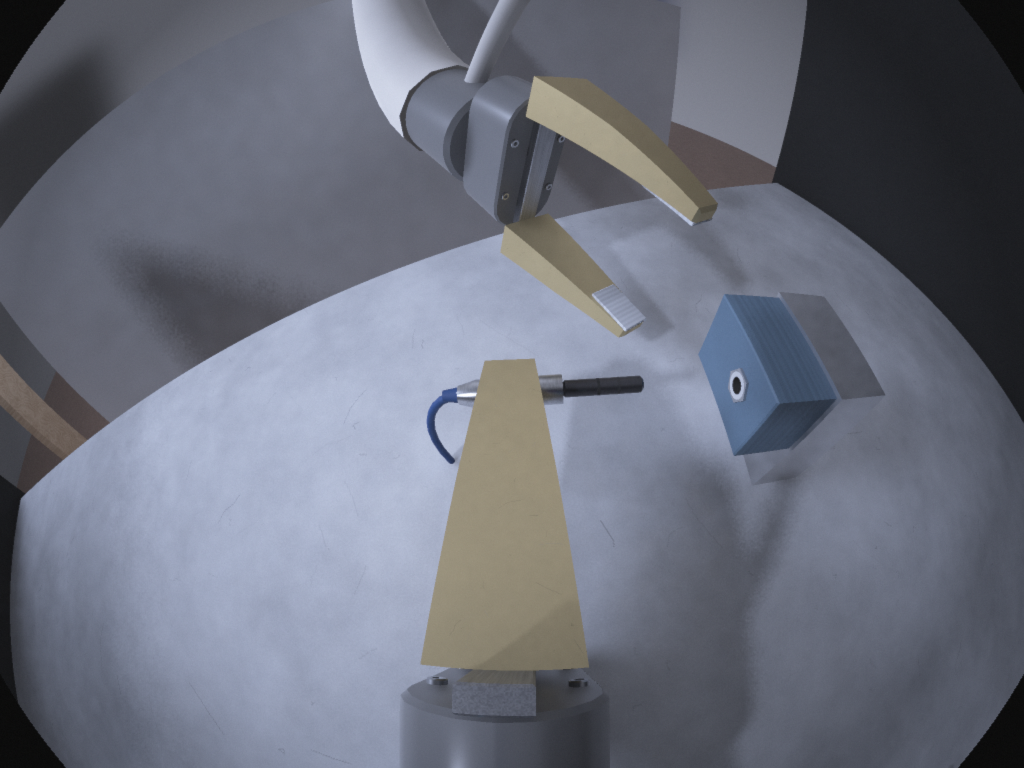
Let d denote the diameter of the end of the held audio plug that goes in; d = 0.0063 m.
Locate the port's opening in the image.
(736,385)
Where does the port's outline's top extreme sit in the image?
(736,376)
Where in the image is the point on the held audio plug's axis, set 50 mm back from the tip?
(507,392)
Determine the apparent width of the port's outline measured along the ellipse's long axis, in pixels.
18 px
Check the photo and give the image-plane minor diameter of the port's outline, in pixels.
9 px
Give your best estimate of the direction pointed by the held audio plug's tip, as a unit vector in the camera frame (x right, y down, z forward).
[0.99, -0.06, -0.08]
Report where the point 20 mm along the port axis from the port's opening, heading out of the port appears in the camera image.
(693,387)
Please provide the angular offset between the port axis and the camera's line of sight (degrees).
58 deg
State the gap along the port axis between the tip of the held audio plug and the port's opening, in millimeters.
40.6 mm
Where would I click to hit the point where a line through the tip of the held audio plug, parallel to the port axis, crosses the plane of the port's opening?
(734,380)
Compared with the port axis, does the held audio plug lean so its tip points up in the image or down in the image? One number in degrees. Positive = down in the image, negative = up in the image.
-1
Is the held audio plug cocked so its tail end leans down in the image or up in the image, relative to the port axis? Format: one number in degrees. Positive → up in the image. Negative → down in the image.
-1
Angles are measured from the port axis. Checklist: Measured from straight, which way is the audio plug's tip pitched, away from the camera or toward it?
The tip is pitched 2° toward the camera.
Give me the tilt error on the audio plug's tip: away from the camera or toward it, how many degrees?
Toward the camera, 2°
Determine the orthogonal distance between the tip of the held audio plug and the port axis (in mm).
2.6 mm
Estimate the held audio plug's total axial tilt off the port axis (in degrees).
2 deg
